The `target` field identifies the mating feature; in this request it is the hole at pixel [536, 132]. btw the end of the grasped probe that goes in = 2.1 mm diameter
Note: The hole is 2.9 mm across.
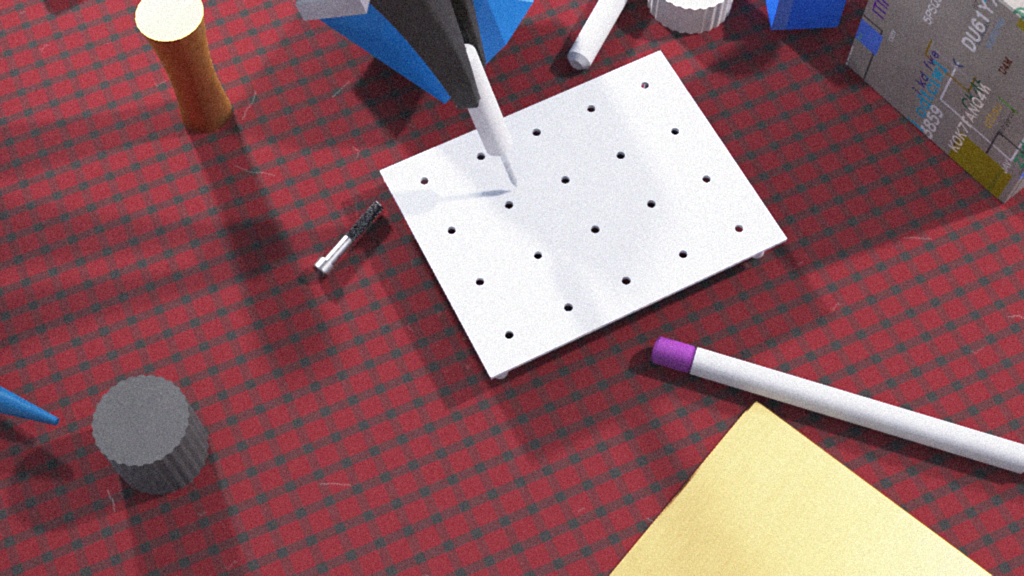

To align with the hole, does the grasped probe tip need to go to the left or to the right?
right
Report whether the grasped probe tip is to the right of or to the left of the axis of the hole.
left
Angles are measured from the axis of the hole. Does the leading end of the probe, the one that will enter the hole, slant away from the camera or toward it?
toward
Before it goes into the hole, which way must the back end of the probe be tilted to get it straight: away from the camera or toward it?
The back end must be tilted 8° toward the camera.
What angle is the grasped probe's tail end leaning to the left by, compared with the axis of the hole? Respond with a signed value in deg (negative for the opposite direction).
14
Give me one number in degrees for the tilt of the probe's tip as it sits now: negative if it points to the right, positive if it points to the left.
-14°
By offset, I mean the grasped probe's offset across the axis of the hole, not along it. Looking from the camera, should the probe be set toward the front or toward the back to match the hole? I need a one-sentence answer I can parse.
It should be set toward the back.
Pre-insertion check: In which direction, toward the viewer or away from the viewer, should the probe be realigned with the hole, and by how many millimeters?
Away from the viewer, 21.4 mm
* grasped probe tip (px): x=516, y=187
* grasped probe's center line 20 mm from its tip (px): x=499, y=146
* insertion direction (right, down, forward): [0.01, 0.44, 0.90]
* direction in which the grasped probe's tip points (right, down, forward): [0.26, 0.55, 0.79]
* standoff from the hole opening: 1.6 mm
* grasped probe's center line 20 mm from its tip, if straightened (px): x=516, y=153
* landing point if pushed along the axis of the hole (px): x=516, y=189
